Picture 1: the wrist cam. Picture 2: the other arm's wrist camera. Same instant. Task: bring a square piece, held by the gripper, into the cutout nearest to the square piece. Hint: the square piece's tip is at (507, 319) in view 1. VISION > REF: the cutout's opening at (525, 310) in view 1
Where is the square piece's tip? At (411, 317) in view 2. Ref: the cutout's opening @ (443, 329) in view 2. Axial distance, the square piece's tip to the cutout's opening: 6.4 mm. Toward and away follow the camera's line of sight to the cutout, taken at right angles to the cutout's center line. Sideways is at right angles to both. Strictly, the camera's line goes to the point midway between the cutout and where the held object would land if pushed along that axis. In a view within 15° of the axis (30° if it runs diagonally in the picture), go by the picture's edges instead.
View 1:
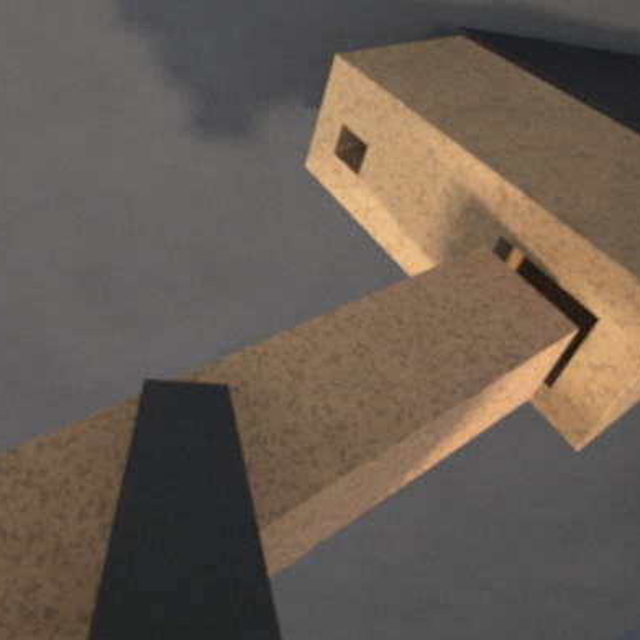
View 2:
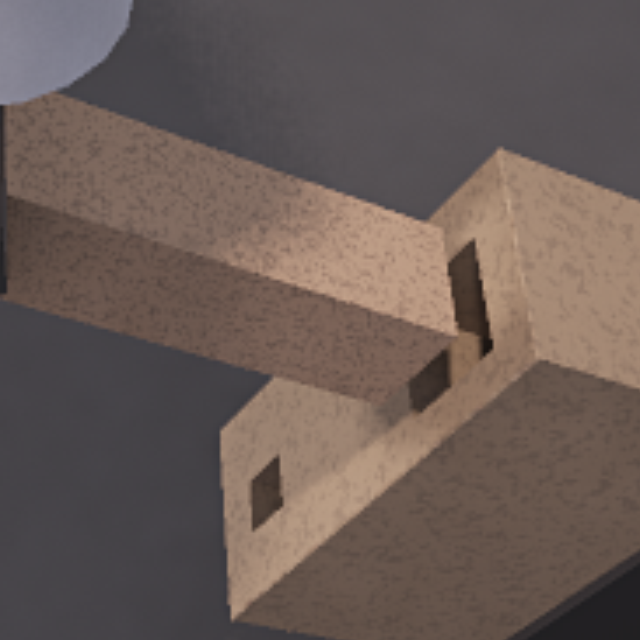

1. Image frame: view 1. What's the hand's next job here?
It's lined up and straight, so push it straight in.
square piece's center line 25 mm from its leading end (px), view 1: (425, 364)
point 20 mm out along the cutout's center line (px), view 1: (464, 344)
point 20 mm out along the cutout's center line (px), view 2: (341, 298)
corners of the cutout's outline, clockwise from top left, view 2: (398, 311), (474, 237), (493, 349), (413, 420)
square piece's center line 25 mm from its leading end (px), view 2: (279, 276)
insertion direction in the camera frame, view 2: [0.84, 0.23, 0.50]
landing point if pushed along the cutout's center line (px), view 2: (442, 327)
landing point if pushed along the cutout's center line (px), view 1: (525, 309)

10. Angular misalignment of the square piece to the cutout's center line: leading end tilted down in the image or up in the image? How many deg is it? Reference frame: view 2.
0°

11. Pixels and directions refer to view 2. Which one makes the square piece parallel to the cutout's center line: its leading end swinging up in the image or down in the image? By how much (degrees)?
0°

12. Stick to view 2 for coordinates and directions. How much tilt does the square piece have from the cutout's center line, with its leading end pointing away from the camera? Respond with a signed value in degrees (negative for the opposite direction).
0

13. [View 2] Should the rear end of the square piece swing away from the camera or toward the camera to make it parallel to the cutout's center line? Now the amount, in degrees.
0°
